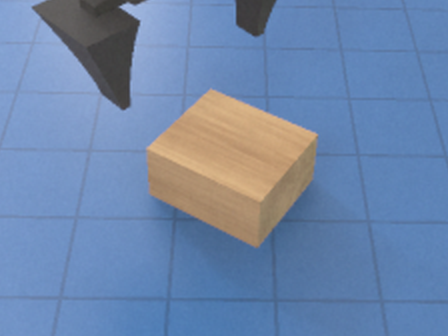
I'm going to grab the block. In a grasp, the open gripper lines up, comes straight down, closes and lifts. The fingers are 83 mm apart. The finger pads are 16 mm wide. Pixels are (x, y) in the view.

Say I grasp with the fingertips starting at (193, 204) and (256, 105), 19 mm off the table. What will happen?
It's held firmly, and lifts cleanly.
